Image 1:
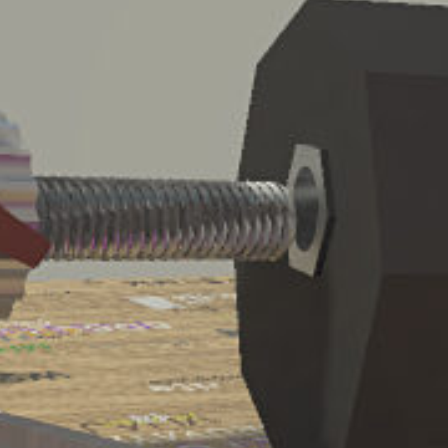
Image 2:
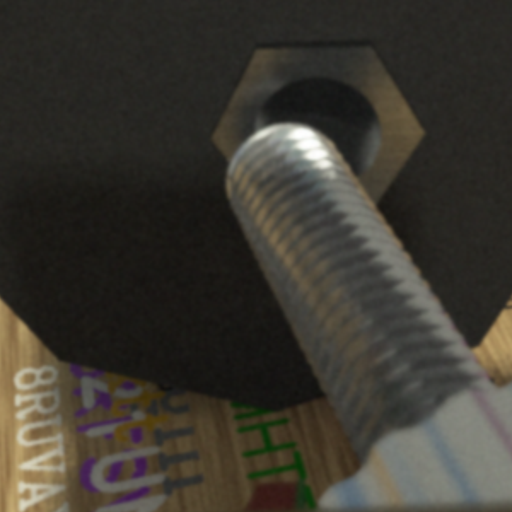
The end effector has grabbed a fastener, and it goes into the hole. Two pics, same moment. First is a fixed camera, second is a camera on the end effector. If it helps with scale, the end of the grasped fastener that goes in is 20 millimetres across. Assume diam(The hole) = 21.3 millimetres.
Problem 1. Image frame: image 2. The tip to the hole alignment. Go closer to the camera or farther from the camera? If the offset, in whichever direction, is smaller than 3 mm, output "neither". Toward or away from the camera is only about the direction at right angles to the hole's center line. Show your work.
Image 2: tip at (281, 174), hole at (318, 136)
Image 1: tip at (275, 220), hole at (304, 208)
Let g be the gap along the axis, d the offset away from image 2's camera, and s the offset to the right in image 2
s ≈ -6.2 mm
In image 2 it looks 6.2 mm out along the axis: 0.52 g + 0.85 d + 0.03 s = 6.2
In image 1 it looks 7.2 mm out along the axis: 0.95 g + 0.05 d - 0.31 s = 7.2
Solving: g = 5.3 mm, d = 4.3 mm
Final answer: Closer
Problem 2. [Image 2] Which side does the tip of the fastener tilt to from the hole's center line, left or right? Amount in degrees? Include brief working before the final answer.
Tip at (281, 174)
50 mm back along its center line: (393, 366)
If it were straight, that would be at (275, 392)
The difference has a component of 118.6 px right
At about 7.57 px/mm, that's 118.6 / 7.57 = 15.7 mm
Its tail end leans asin(15.7 / 50) = 18° that way, so its tip points left
Final answer: Left, 18°
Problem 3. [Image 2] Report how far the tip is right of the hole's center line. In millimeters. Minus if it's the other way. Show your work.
Tip at (281, 174), hole at (318, 136)
Gap along the axis ≈ 5.4 mm
Pushed straight in, it lands at (281, 156)
Its miss has a component of 36.4 px left
Scale that way ≈ 5.91 px/mm
Offset = 36.4 / 5.91 = 6.2 mm
Final answer: -6.2
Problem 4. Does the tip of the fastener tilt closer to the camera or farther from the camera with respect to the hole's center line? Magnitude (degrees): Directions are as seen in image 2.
Farther, 3°
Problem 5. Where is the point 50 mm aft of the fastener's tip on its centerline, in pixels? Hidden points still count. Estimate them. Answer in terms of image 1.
(101, 219)
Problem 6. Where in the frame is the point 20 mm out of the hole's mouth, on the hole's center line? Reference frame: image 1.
(227, 207)
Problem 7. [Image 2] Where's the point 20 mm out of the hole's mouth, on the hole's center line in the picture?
(319, 206)
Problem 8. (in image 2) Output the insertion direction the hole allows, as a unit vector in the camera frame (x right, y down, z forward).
[-0.05, -0.73, 0.68]
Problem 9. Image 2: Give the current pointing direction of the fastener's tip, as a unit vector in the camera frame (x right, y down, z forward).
[-0.36, -0.66, 0.66]
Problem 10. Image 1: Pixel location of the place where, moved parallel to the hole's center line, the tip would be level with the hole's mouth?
(295, 221)
